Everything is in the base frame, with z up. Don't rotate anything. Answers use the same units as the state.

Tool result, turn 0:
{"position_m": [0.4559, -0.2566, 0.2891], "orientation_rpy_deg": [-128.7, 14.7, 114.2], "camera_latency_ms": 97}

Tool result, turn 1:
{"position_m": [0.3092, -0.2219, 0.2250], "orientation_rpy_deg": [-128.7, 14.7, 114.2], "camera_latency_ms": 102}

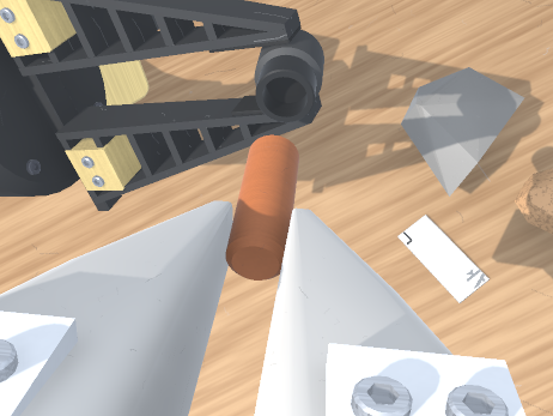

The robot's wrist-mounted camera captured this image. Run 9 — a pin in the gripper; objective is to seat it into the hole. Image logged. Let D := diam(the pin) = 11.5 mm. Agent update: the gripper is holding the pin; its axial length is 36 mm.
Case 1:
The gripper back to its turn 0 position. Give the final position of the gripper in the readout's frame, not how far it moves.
[0.4559, -0.2566, 0.2891]
